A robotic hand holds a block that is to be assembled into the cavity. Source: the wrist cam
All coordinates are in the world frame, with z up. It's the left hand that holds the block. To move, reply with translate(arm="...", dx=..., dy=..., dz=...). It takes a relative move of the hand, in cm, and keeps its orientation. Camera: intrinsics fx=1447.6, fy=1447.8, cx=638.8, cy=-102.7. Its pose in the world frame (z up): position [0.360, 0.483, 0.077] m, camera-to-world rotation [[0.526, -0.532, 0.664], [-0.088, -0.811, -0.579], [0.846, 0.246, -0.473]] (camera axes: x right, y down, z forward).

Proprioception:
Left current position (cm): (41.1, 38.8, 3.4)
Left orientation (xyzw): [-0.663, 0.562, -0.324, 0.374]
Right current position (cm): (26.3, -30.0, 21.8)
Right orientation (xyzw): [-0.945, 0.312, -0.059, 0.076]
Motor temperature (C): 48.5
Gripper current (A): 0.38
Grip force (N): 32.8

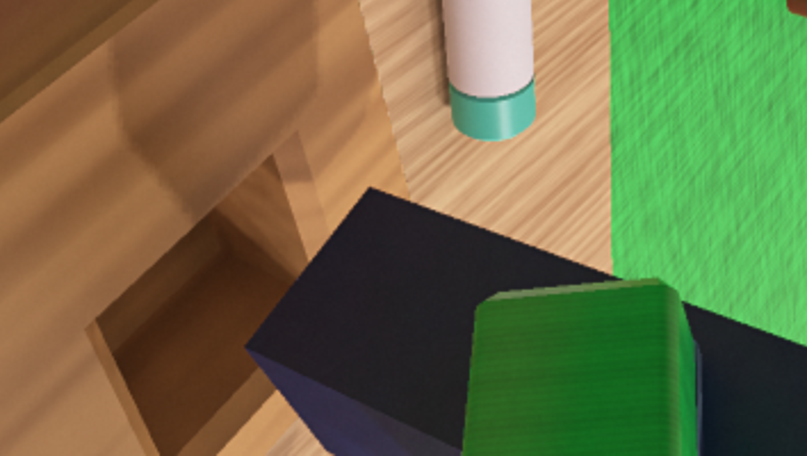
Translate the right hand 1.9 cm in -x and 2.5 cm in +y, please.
translate(arm="right", dx=-1.9, dy=2.5, dz=0.0)
